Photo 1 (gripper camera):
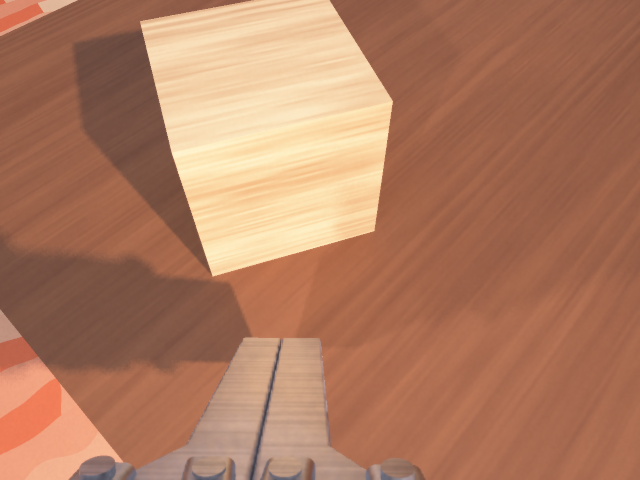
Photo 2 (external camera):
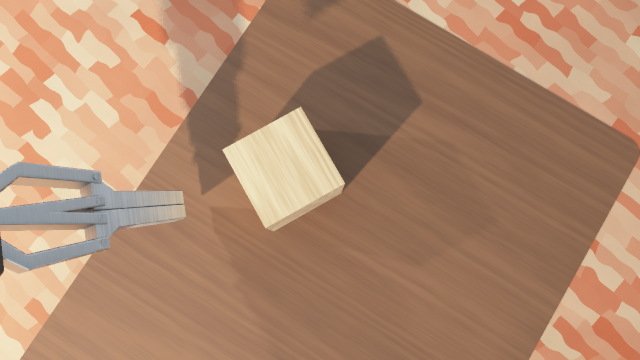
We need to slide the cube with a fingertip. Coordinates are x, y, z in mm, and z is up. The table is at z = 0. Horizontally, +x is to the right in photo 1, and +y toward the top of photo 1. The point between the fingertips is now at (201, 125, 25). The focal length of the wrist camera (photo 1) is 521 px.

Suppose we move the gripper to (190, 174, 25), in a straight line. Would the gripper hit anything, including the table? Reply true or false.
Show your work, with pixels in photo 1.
Path of the gripper's tip: (281, 373) to (253, 213)
Height above the table: 25 mm to 25 mm
After 41 mm, a finger hits the cube at (227, 210).
Answer: true

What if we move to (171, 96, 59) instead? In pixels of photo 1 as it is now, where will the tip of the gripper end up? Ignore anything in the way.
(81, 464)

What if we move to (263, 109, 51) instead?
(604, 402)

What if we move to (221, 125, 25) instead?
(362, 373)

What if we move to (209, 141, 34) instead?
(316, 296)

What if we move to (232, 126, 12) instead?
(403, 383)

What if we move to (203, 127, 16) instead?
(291, 375)

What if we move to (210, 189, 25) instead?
(321, 176)
